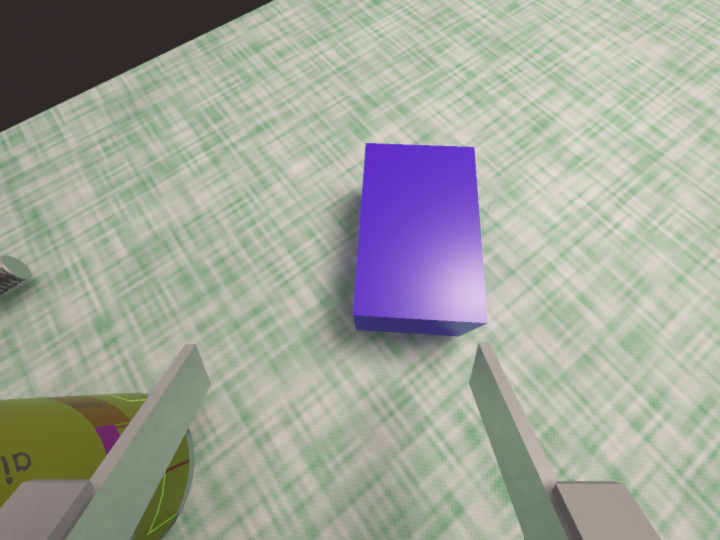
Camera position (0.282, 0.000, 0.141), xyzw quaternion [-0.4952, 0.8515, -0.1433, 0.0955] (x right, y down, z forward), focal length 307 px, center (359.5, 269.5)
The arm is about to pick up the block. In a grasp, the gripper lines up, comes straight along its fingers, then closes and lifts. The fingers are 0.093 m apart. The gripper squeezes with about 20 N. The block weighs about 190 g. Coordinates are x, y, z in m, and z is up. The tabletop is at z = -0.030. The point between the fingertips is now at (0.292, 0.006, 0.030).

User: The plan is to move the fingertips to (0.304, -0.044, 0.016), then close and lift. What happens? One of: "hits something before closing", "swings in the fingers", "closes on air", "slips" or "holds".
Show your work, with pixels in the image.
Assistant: Open fingertips: (322, 279) and (540, 277)
Their height above the table: 0.046 m
Way in: clear.
The fingers overlap it by 0.004 m from their tips.
Width at the pads: 0.056 m
Once gripped, the pads press on it head-on.
Weight: about 190 g
Center of mass: (413, 241)
The pads can hold that.
Answer: holds

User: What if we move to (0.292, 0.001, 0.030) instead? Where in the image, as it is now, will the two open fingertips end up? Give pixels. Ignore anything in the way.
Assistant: (220, 354) and (485, 353)

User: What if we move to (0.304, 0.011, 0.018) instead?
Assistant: (197, 342) and (432, 341)

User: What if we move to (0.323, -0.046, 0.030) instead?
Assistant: (300, 228) and (530, 225)

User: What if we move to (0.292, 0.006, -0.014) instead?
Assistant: (250, 367) and (442, 367)
